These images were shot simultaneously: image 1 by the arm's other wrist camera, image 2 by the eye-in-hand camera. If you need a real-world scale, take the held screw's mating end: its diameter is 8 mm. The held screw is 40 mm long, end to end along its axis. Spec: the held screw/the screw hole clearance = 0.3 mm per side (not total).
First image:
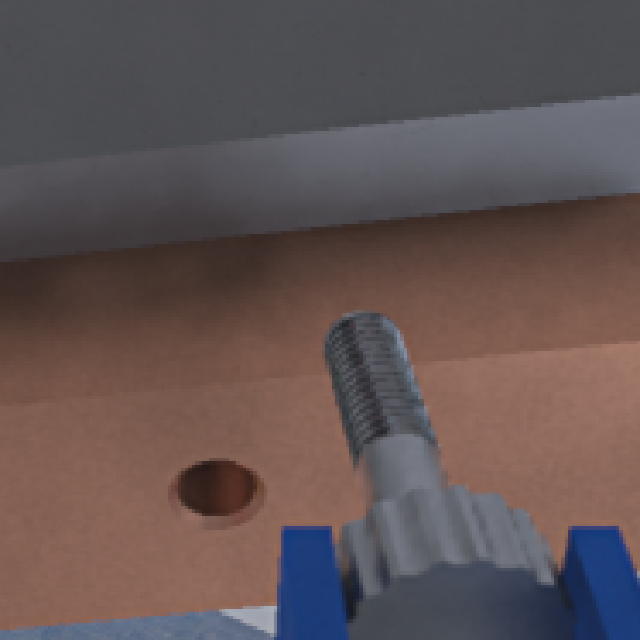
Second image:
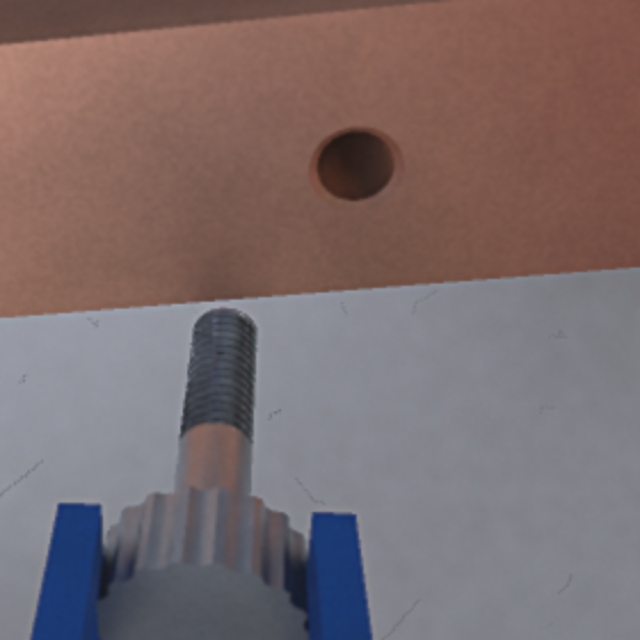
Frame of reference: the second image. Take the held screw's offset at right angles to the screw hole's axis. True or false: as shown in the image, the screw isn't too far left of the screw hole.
False
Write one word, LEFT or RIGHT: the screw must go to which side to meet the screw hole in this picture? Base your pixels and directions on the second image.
RIGHT
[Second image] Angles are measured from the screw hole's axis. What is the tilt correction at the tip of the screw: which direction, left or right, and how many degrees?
Left, 3.2°
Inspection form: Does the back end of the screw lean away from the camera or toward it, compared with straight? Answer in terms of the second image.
The back end leans 4.5° away from the camera.
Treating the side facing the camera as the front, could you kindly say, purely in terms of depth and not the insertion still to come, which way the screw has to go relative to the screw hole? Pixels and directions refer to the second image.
Toward the front
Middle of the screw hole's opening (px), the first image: x=216, y=495
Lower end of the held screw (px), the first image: x=361, y=341
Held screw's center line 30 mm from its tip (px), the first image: x=426, y=557
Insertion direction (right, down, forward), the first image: [0.00, -0.52, 0.85]
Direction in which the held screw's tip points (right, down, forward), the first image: [-0.04, -0.44, 0.90]
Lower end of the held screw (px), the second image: x=225, y=331
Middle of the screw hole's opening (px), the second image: x=356, y=170
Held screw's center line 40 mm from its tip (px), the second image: x=200, y=630
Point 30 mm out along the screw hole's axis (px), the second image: x=395, y=327
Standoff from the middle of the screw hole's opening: 0.05 cm
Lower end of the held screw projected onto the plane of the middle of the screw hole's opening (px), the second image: x=225, y=329
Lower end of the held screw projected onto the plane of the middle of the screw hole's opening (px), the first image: x=360, y=338
